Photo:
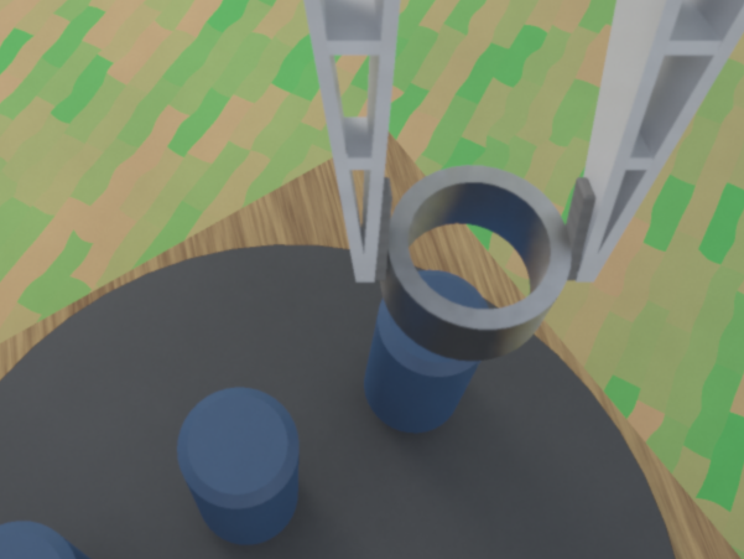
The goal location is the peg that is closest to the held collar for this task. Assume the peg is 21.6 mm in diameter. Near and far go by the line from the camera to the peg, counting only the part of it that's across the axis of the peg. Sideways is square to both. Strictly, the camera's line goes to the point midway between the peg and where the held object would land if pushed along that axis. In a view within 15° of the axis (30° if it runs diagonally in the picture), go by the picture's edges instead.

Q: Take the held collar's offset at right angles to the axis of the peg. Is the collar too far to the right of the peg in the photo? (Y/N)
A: Y
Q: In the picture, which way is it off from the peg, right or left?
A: right
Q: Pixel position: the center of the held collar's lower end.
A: (464, 281)
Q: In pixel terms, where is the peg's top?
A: (436, 317)
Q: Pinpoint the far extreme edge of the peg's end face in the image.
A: (451, 278)
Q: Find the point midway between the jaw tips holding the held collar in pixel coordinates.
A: (472, 271)
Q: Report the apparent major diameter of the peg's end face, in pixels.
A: 95 px
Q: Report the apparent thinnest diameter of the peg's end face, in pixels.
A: 86 px
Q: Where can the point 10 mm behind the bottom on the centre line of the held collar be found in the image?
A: (474, 255)
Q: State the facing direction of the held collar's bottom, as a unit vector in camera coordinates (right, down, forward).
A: [0.00, 0.46, 0.89]
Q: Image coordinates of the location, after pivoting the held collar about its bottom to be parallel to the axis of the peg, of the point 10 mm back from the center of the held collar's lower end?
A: (474, 255)
